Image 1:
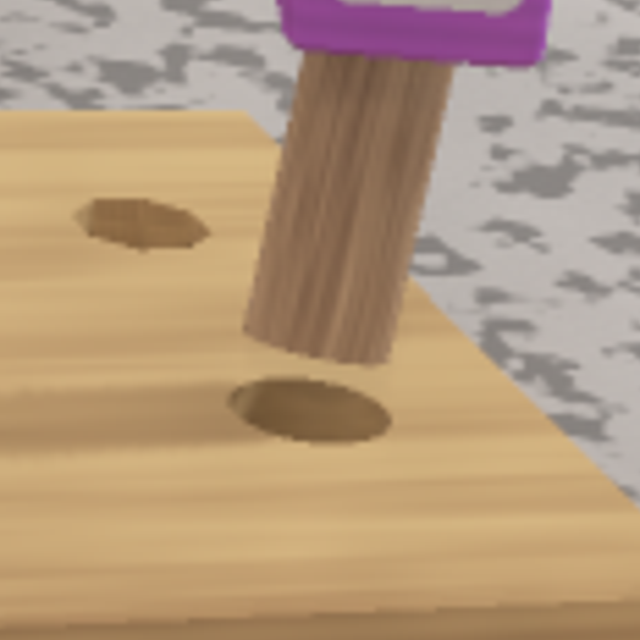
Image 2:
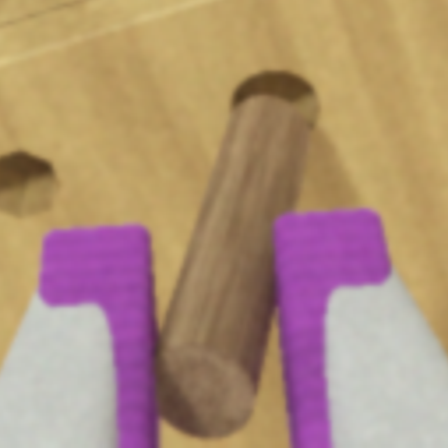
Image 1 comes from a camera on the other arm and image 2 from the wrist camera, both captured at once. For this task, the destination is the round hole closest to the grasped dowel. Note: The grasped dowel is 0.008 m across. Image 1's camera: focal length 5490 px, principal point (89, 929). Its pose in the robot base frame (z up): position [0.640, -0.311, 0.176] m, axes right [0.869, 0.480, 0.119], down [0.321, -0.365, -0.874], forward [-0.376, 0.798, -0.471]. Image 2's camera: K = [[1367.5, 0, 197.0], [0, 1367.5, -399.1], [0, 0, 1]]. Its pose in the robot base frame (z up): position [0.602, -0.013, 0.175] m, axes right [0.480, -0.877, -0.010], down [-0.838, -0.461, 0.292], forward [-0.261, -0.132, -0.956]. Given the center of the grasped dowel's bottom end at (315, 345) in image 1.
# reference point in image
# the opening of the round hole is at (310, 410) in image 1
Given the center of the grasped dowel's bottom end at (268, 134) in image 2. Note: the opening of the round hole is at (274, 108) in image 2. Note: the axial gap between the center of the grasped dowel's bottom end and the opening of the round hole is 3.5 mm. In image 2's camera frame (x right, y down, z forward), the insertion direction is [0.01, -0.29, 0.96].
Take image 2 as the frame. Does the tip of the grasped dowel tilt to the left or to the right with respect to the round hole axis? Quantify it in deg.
Right, 11°

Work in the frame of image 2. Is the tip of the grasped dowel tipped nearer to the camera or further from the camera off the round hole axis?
Further

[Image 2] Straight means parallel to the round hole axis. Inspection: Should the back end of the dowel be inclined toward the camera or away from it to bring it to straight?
The back end should be inclined 6° away from the camera.
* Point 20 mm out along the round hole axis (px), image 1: (363, 56)
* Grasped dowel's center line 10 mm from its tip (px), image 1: (356, 162)
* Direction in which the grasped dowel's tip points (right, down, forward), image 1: [-0.20, 0.94, 0.28]
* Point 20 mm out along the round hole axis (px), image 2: (285, 266)
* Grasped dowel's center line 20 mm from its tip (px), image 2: (230, 278)
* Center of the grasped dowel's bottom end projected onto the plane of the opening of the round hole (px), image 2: (267, 110)
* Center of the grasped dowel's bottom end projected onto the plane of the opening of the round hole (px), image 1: (306, 405)
